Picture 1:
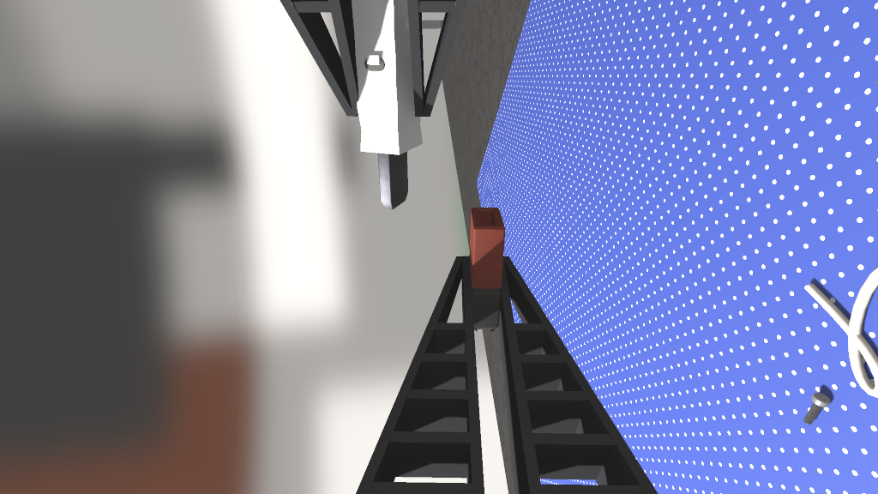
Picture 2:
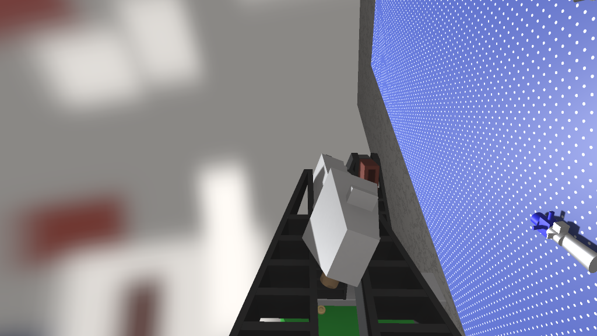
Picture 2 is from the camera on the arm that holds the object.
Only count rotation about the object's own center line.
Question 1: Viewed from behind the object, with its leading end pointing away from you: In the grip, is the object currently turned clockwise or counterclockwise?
Clockwise
